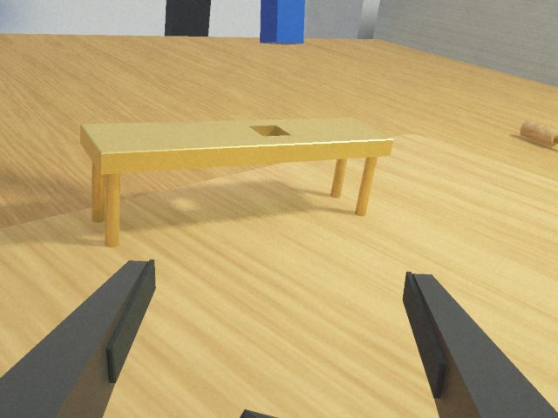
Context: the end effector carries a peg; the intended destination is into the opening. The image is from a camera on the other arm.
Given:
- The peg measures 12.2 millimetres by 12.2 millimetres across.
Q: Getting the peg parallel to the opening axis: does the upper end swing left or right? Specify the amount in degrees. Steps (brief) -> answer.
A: Tip at (281, 43)
10 mm back along its center line: (282, 16)
If it were straight, that would be at (284, 16)
The difference has a component of 2.7 px left
At about 2.62 px/mm, that's 2.7 / 2.62 = 1.0 mm
Its upper end leans asin(1.0 / 10) = 6° that way, so its tip points right
Final answer: right, 6 degrees
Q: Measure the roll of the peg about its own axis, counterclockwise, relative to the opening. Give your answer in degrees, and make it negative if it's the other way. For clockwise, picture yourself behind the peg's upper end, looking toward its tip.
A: 3
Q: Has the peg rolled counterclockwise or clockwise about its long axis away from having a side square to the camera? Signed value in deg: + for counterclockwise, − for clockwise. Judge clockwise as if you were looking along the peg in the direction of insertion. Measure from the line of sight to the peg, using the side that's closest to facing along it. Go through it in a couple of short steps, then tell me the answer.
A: Across its tip, its midline runs from (268, 42) to (294, 44)
Square to the camera, that would run from (265, 42) to (297, 43)
So it's rolled about 33° counterclockwise
Final answer: 33
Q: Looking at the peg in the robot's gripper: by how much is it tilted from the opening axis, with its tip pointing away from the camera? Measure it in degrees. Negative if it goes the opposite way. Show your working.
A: If it were straight, the peg would be seen about 82° from end-on
It's seen about 94° from end-on
Its upper end leans 94 - 82 = 12° away from the camera, so its tip points toward the camera
Final answer: -12
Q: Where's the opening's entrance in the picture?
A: (269, 130)
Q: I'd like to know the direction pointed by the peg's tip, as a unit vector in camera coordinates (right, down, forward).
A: [-0.03, 0.98, 0.20]
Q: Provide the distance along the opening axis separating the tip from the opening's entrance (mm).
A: 35.4 mm
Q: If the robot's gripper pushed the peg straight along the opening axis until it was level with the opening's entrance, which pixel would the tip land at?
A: (270, 130)
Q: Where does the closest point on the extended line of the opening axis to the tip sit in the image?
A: (280, 43)
